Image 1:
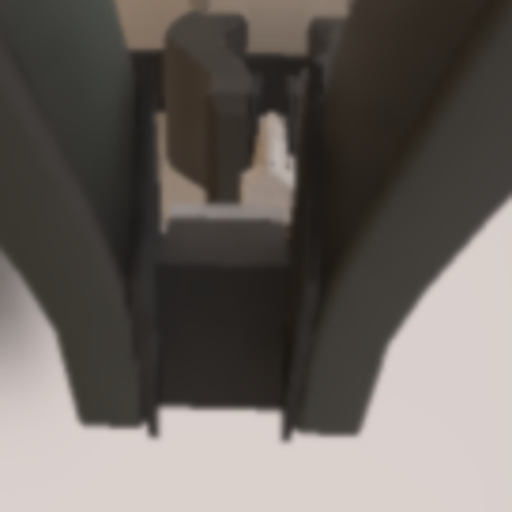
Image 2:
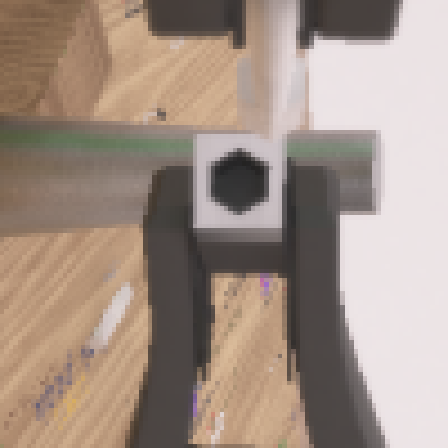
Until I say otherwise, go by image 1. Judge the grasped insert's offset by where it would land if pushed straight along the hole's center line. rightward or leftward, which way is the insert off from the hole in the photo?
rightward

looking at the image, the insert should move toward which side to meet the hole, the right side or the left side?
the left side

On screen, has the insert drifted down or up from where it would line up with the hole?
Up
